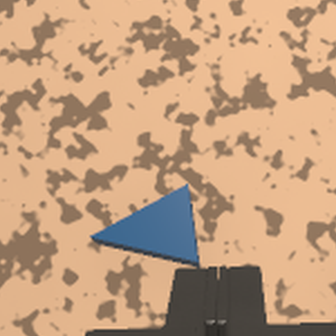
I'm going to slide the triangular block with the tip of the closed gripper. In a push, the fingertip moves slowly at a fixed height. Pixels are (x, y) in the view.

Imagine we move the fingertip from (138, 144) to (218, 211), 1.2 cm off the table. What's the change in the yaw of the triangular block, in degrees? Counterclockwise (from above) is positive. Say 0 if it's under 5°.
-57
